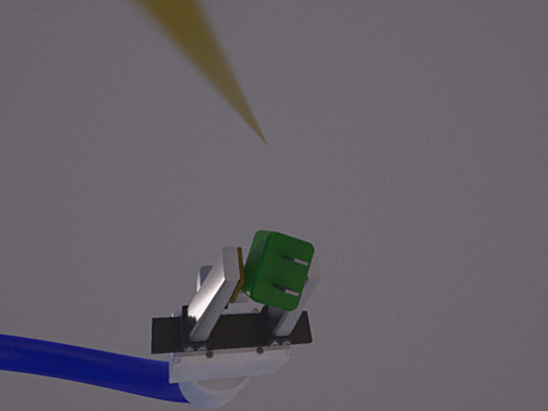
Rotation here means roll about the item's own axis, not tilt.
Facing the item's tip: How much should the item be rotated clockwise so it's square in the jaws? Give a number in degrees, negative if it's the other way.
-17

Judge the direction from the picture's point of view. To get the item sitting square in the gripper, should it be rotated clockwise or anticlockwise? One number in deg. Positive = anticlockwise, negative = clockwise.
17

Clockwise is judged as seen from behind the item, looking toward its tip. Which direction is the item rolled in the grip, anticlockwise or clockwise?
Anticlockwise
